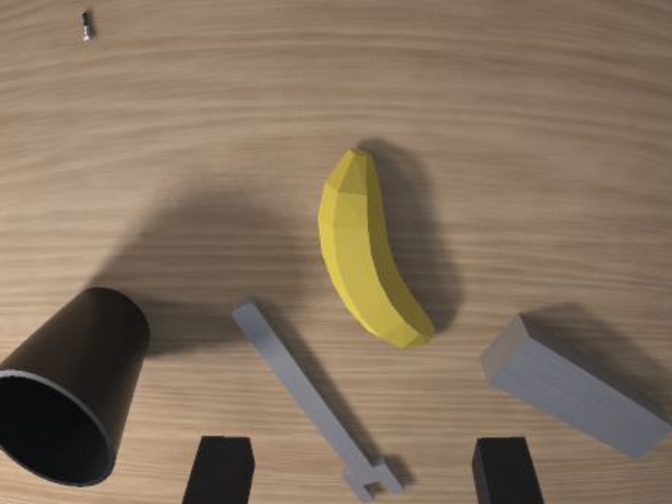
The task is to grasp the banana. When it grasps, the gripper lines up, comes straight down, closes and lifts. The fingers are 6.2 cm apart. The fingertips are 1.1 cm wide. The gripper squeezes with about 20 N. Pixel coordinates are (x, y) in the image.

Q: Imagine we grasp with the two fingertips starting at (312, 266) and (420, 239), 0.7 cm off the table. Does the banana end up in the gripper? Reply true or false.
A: true
